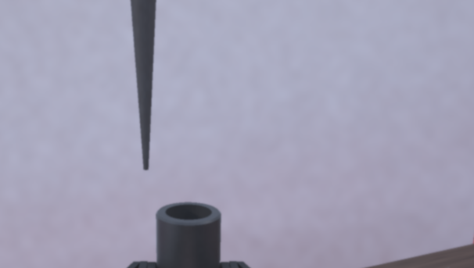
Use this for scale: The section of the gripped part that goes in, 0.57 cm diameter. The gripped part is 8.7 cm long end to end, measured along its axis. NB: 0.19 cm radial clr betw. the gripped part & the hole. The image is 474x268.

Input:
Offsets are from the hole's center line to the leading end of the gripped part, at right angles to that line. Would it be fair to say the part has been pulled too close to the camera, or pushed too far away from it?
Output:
pushed

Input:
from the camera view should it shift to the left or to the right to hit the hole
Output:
to the right
